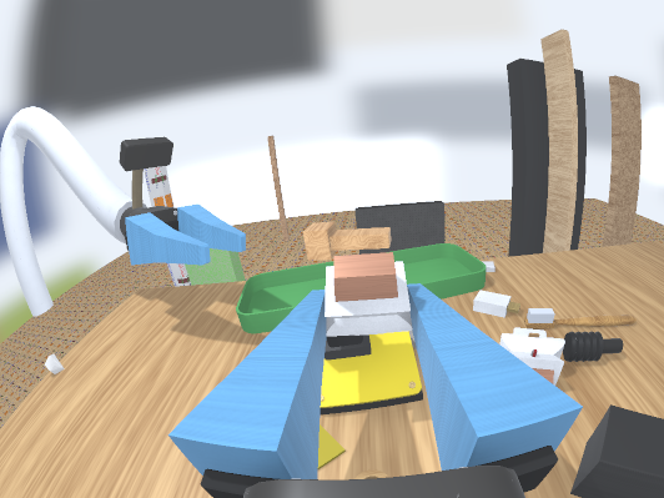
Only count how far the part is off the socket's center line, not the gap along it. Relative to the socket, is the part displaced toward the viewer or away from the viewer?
Away from the viewer
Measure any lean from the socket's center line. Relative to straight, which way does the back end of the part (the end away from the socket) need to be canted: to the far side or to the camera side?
Far side
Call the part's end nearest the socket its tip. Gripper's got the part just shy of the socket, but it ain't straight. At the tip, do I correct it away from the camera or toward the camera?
Toward
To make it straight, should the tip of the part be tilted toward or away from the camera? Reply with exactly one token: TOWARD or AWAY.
TOWARD
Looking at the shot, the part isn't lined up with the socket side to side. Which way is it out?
Right
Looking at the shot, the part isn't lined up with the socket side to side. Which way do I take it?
Left
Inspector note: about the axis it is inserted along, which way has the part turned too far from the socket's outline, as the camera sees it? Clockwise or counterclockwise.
clockwise
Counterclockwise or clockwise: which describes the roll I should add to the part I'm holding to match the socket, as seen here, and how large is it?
Counterclockwise, 5°.
